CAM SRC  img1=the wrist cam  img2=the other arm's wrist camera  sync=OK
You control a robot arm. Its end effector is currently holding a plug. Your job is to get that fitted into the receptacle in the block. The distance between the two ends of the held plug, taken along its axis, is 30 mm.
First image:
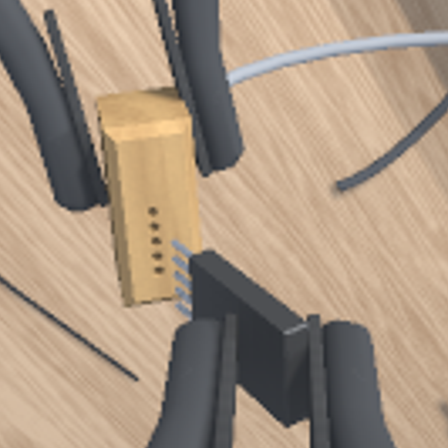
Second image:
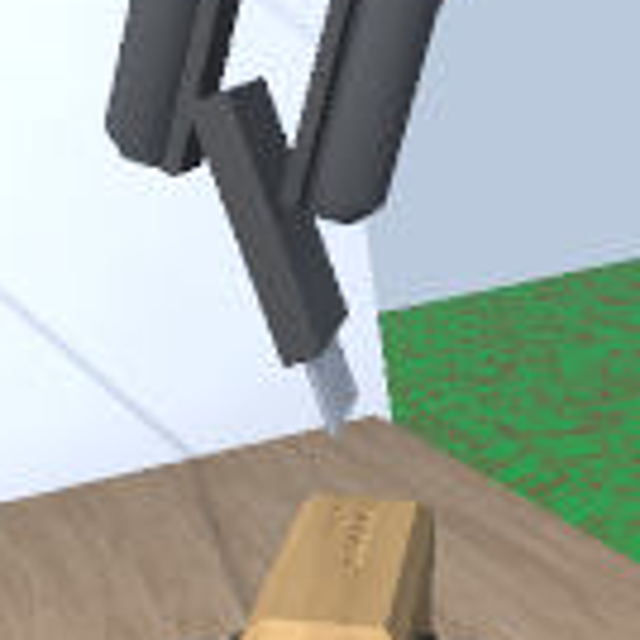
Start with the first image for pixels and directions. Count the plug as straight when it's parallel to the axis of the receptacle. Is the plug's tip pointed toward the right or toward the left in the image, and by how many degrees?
Toward the left, 20°
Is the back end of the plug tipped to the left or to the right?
right
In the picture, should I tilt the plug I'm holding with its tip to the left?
No
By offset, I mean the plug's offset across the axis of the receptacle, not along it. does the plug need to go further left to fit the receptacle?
yes
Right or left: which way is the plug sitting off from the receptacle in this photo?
right
